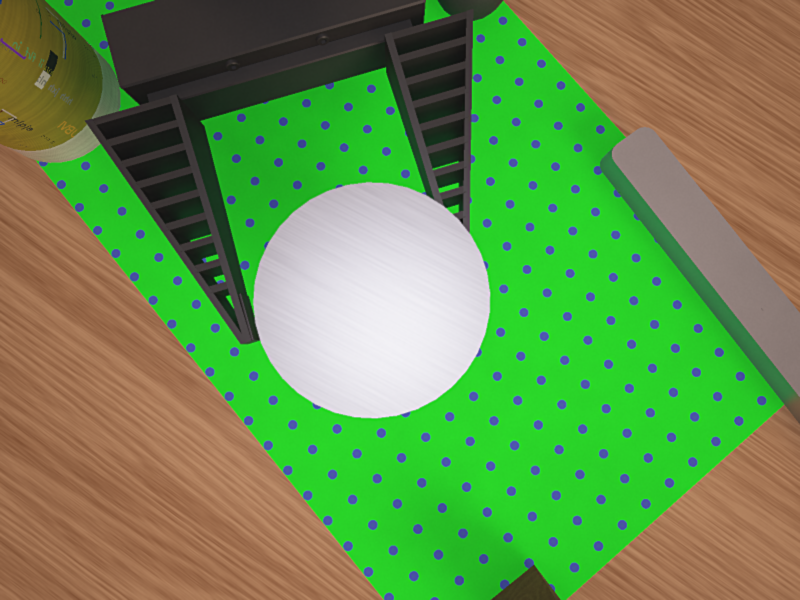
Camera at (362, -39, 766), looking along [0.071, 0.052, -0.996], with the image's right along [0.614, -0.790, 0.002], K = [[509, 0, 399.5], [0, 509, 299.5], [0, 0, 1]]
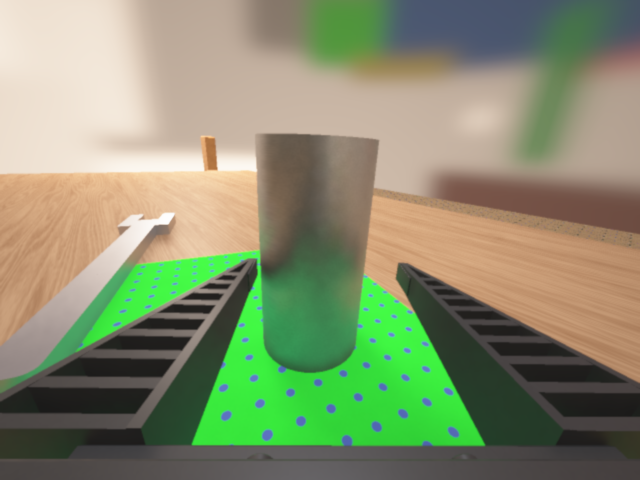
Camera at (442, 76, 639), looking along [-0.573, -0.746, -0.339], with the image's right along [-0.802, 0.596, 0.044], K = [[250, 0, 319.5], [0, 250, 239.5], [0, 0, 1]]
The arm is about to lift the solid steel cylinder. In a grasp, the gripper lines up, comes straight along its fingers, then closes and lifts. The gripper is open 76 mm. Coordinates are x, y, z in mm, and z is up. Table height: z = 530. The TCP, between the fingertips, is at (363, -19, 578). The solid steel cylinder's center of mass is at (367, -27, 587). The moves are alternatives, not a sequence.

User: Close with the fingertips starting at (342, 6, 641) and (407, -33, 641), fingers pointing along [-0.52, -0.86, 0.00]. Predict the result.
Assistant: It slips out of the fingers as they lift.

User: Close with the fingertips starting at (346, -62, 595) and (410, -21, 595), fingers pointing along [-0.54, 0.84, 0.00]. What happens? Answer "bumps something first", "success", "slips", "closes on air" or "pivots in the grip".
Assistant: slips
